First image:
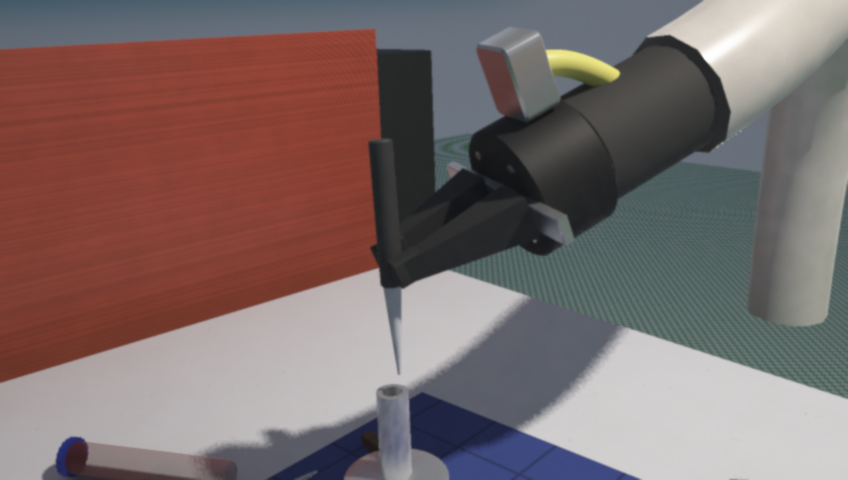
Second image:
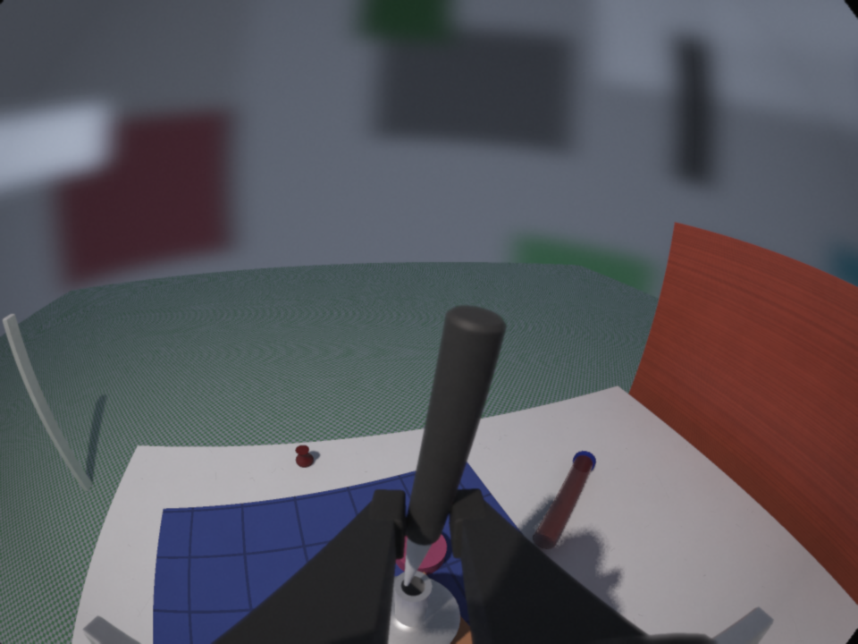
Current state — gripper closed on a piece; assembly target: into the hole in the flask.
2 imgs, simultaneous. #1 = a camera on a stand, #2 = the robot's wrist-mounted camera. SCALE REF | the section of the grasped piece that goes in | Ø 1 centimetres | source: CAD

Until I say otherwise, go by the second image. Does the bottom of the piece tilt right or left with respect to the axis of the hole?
left
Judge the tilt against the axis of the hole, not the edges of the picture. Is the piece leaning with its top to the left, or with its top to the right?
Top to the right
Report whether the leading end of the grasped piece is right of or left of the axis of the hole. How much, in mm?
3 mm left
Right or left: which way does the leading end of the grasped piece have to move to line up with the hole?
right
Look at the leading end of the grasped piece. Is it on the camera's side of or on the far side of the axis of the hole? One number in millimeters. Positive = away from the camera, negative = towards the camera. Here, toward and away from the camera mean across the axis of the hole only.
-4
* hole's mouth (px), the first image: [392, 391]
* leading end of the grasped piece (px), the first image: [399, 374]
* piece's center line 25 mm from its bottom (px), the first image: [396, 330]
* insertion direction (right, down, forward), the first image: [0.03, 0.96, 0.29]
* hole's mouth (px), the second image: [413, 585]
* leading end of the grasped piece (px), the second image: [406, 584]
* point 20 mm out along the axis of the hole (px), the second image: [414, 570]
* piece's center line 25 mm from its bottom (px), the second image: [413, 562]
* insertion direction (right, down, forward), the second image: [-0.06, 0.92, 0.38]
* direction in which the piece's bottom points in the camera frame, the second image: [-0.14, 0.91, 0.38]
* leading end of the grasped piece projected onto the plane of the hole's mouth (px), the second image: [406, 592]
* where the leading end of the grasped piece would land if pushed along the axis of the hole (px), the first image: [400, 392]
